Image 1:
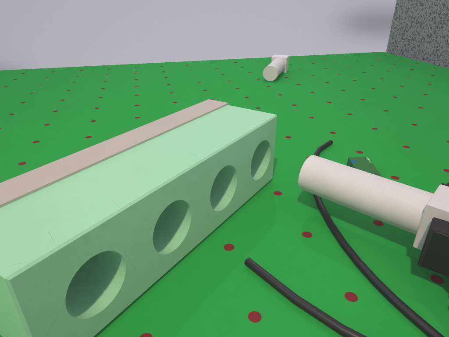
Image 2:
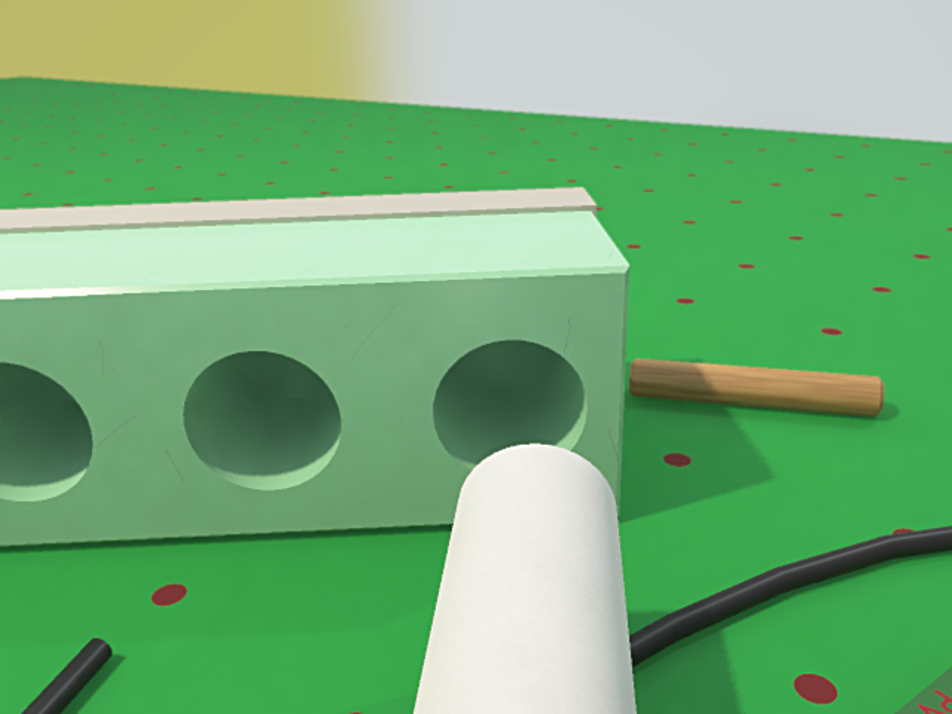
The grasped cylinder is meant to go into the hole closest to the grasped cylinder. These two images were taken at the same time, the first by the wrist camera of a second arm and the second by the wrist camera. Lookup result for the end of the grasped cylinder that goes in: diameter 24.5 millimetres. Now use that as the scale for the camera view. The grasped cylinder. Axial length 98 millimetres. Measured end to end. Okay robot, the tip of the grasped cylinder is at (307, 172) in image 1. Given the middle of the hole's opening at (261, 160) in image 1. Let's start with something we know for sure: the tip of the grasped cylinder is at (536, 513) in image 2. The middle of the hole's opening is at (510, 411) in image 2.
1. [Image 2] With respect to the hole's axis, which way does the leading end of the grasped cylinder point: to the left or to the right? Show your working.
Leading end at (536, 513)
30 mm back along its center line: (528, 651)
If it were straight, that would be at (562, 650)
The difference has a component of 33.5 px to the left
At about 8.19 px/mm, that's 33.5 / 8.19 = 4.1 mm
Its back end leans asin(4.1 / 30) = 8° that way, so its leading end points to the right
=> Right
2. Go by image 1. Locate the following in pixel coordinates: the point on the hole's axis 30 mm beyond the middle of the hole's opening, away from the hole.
(299, 171)
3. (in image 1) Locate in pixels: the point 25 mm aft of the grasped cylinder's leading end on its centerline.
(342, 184)
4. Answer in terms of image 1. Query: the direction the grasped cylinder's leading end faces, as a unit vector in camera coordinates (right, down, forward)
[-0.74, -0.31, 0.59]
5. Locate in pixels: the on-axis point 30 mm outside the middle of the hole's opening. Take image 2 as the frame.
(524, 495)
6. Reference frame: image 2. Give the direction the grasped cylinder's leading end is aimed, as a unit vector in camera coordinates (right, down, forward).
[0.10, -0.40, 0.91]
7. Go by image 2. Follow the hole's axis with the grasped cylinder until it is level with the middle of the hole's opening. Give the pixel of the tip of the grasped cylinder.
(517, 411)
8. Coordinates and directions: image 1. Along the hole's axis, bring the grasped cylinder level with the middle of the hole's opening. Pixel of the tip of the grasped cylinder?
(262, 159)
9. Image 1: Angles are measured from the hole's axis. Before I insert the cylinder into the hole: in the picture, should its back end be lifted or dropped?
Lifted
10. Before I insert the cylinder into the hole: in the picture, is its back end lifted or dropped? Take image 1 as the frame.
Dropped
